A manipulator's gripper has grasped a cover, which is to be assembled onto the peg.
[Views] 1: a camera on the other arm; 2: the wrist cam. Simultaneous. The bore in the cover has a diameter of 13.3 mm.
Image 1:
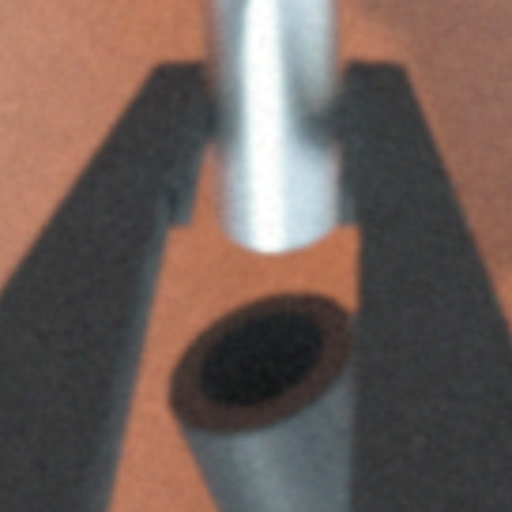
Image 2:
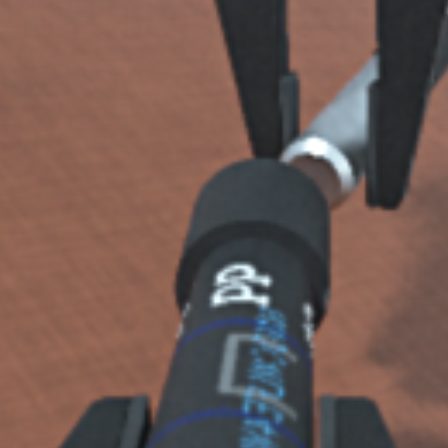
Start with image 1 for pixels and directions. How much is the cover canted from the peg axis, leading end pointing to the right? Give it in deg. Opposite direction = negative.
-17

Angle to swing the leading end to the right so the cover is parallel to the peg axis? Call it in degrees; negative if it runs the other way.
+17

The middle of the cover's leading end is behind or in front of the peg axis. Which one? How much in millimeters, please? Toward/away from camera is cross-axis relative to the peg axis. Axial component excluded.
0 mm

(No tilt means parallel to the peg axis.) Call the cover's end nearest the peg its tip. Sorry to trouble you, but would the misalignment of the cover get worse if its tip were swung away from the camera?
Yes

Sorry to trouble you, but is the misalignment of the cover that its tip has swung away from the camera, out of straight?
Yes

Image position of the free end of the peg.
(278, 220)

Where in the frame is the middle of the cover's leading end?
(261, 358)

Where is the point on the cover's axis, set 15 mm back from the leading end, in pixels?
(307, 469)

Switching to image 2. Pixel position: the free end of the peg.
(312, 180)

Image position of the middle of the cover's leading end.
(261, 222)

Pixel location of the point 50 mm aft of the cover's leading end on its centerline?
(237, 409)

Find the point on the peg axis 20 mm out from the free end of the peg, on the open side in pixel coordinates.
(268, 232)

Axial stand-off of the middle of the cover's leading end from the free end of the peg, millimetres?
17 mm

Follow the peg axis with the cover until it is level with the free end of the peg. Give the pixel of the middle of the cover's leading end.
(297, 179)

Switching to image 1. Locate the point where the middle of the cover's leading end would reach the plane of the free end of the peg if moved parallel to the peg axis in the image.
(254, 219)

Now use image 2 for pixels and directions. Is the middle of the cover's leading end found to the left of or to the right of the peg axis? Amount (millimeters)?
left, 2 mm
